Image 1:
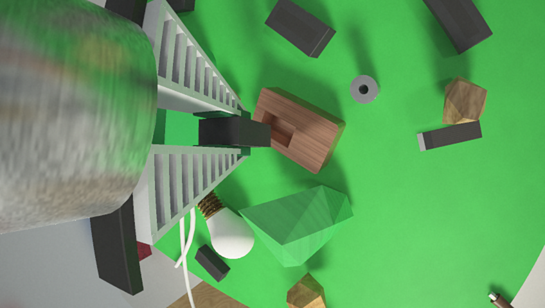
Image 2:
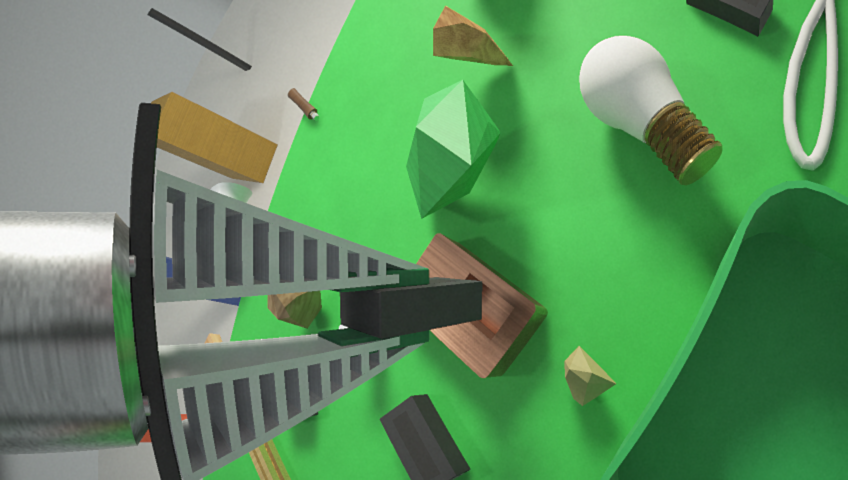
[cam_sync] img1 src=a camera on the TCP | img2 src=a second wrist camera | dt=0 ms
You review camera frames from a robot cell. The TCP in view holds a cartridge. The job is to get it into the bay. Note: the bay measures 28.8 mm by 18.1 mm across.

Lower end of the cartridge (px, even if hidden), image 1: (253, 136)
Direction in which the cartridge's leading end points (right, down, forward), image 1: [0.34, 0.00, 0.94]
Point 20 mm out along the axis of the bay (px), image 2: (458, 300)
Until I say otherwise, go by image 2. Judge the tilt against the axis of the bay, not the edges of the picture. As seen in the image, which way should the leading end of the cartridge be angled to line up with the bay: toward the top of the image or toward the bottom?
bottom
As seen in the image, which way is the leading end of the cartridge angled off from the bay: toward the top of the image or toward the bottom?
top
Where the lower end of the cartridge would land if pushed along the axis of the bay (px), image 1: (273, 130)
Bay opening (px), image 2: (480, 305)
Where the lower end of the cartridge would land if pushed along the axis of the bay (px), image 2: (485, 304)
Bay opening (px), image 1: (276, 129)
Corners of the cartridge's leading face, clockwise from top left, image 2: (438, 278), (482, 282), (481, 318), (438, 310)
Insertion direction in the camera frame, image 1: [0.54, -0.25, 0.80]
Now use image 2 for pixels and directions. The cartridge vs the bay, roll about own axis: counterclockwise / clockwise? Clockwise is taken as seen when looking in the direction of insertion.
Counterclockwise
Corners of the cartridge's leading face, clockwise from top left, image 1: (238, 127), (270, 126), (270, 146), (237, 147)
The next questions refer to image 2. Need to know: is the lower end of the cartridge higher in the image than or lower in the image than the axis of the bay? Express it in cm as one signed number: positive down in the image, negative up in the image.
-0.12
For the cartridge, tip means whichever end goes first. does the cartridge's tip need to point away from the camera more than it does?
yes
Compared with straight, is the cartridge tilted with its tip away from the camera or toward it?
It's tilted with its tip toward the camera.
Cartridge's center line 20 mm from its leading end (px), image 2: (421, 302)
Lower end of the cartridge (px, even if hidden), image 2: (458, 297)
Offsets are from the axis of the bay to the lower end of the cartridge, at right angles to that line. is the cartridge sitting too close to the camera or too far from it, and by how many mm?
too close to the camera, 2.6 mm
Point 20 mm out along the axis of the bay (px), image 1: (261, 134)
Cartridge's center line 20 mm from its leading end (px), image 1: (240, 134)
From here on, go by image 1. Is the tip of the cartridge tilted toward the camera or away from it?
away
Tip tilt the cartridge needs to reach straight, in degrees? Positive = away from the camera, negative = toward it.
-17°
